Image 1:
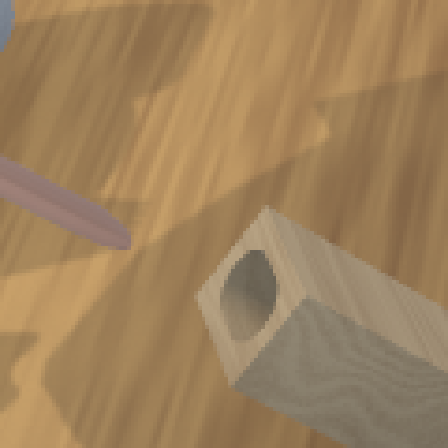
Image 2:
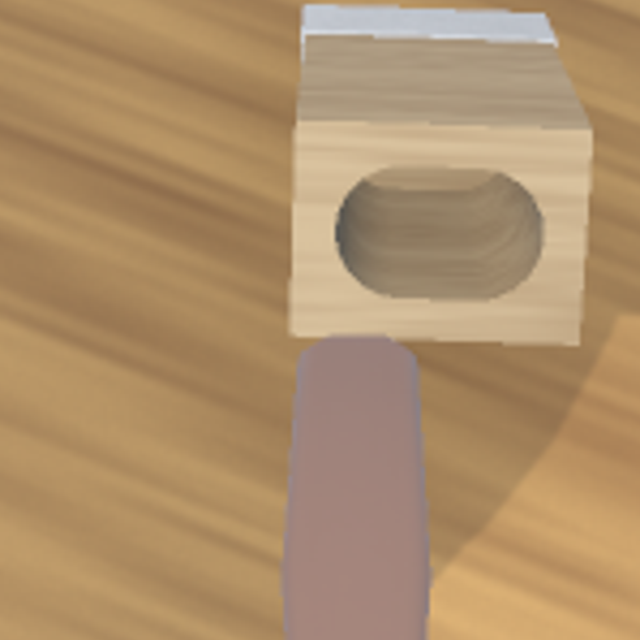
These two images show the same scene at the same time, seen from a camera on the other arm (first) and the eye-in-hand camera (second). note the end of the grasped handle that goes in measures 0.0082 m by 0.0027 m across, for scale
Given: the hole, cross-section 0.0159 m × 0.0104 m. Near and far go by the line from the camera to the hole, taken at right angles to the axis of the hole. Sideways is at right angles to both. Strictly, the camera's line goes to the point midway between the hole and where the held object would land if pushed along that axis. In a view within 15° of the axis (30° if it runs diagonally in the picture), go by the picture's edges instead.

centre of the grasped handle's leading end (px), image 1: x=126, y=238
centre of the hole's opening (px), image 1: x=248, y=295
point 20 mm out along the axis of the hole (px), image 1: x=132, y=232
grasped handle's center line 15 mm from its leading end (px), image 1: x=32, y=191
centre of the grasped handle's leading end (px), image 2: x=357, y=345
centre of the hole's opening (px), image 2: x=439, y=233
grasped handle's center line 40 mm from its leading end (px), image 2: x=356, y=591
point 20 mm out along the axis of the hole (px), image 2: x=450, y=310
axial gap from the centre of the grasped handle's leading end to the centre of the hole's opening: 17 mm
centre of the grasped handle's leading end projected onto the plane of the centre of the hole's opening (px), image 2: x=357, y=278
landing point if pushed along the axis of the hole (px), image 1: x=222, y=290

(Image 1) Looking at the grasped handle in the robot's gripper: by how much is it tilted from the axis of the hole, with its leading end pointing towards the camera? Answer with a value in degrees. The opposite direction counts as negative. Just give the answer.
1

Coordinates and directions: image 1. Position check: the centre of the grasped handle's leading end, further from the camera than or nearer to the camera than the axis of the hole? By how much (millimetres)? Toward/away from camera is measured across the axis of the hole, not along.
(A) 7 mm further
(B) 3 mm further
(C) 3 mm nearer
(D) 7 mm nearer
A

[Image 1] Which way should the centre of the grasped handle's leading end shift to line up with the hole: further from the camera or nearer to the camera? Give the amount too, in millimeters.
nearer, 7 mm

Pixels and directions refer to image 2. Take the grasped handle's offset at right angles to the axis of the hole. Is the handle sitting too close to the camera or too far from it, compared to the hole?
Too far

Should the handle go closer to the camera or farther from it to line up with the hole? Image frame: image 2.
Closer
